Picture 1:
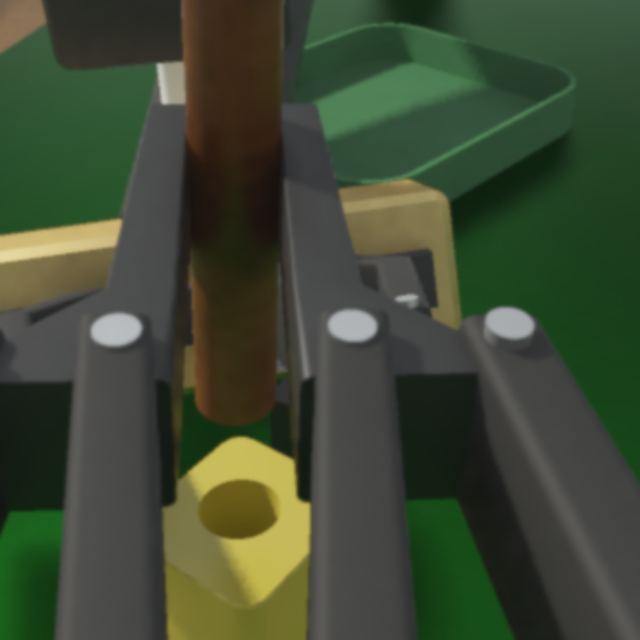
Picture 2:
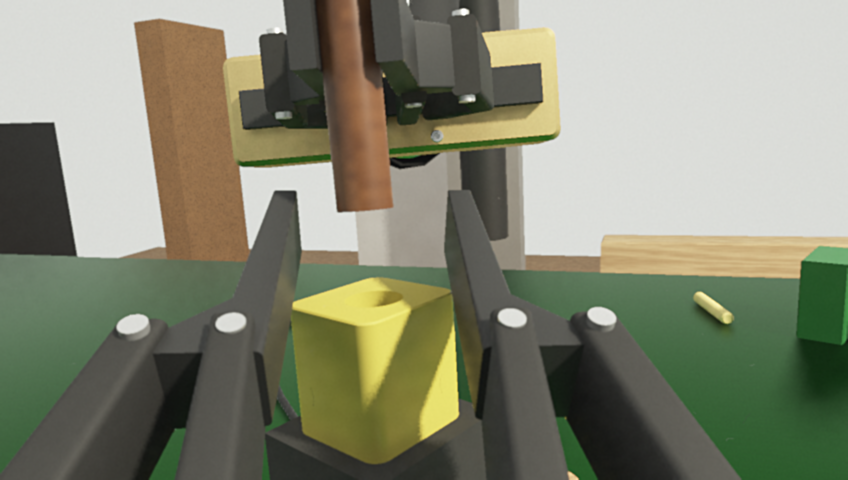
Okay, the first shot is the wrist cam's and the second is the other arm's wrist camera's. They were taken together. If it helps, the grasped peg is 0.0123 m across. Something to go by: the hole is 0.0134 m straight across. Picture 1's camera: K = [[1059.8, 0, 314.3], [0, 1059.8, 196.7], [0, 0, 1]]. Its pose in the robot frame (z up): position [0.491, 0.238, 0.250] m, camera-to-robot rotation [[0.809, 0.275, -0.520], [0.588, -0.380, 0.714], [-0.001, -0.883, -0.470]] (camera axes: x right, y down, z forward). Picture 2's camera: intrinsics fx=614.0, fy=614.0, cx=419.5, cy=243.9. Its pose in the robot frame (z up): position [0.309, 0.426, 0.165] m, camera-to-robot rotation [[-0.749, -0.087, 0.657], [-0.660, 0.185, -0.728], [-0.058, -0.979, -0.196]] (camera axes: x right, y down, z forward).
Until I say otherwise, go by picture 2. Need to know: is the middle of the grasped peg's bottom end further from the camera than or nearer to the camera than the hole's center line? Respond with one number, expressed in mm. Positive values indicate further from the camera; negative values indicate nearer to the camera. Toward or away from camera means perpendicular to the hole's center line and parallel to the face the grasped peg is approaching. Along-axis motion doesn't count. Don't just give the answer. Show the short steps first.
Picture 2: tip at (365, 209), hole at (373, 298)
Picture 1: tip at (236, 396), hole at (239, 508)
Let g be the gap along the axis, d the offset away from picture 2's camera, and s the offset to the right in picture 2
s ≈ -0.4 mm
In picture 2 it looks 19.2 mm out along the axis: 0.96 g + 0.28 d = 19.2
In picture 1 it looks 16.4 mm out along the axis: 0.72 g - 0.69 d - 0.07 s = 16.4
Solving: g = 20.6 mm, d = -2.2 mm
So: -2.2
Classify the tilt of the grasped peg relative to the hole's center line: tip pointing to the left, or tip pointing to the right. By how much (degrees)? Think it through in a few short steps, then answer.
Tip at (365, 209)
30 mm back along its center line: (351, 67)
If it were straight, that would be at (354, 65)
The difference has a component of 2.8 px to the left
At about 4.82 px/mm, that's 2.8 / 4.82 = 0.6 mm
Its top leans asin(0.6 / 30) = 1° that way, so its tip points to the right
So: 1° right
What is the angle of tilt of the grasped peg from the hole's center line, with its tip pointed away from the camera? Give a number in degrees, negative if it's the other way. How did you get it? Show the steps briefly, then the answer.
If it were straight, the grasped peg would be seen about 82° from end-on
It's seen about 87° from end-on
Its top leans 87 - 82 = 5° further from the camera, so its tip points nearer to the camera
So: -5
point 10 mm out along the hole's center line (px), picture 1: (237, 460)
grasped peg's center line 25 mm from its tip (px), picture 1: (235, 265)
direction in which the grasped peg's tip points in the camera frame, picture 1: [-0.03, 0.84, 0.54]
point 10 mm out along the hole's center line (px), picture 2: (370, 255)
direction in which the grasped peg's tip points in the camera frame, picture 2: [0.09, 0.99, 0.11]
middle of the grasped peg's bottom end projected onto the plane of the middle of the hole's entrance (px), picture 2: (372, 301)
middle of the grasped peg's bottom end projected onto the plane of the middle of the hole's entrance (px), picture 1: (240, 497)
